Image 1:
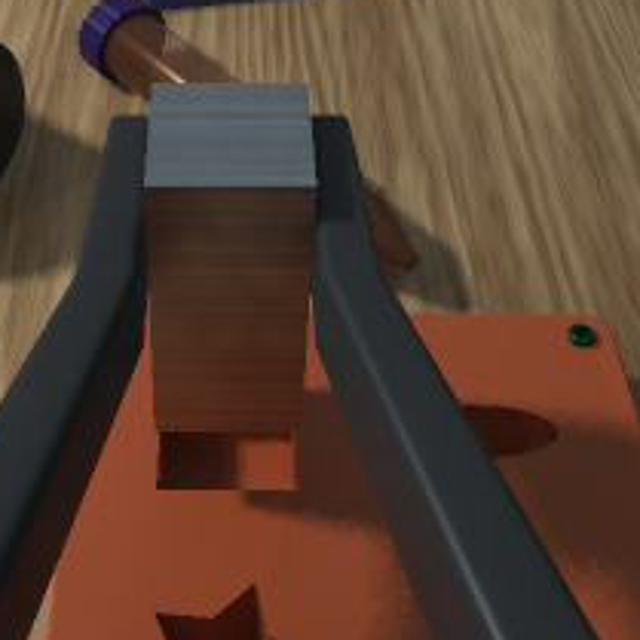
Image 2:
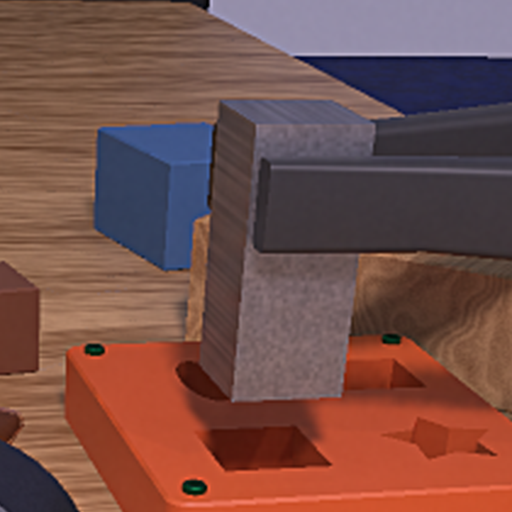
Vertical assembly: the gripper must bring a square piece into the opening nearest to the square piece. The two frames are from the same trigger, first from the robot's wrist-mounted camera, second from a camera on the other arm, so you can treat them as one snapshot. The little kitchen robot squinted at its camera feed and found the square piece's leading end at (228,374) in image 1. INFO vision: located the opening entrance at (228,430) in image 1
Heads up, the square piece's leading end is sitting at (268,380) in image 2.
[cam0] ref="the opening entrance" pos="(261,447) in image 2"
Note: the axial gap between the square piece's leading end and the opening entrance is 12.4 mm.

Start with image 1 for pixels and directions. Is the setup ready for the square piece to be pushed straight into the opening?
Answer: Yes. It's lined up and straight, so guide it straight in.
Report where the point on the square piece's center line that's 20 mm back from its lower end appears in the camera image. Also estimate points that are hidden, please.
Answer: (229,272)
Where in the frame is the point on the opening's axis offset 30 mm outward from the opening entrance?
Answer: (228,285)
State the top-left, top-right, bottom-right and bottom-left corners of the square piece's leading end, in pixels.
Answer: (160,320), (295,321), (301,432), (154,431)
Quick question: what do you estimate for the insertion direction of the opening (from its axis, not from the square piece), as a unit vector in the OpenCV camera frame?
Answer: [0.00, 0.81, 0.59]
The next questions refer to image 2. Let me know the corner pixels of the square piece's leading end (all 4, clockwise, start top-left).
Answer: (198,364), (302,360), (341,397), (231,401)
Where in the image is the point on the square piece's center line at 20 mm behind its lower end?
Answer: (280,263)
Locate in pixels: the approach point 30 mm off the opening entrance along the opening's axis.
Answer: (279,278)
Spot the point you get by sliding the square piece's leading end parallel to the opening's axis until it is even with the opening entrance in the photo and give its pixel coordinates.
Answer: (261,447)
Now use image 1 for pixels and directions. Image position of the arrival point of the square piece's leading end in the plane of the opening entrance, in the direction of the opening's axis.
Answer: (228,430)
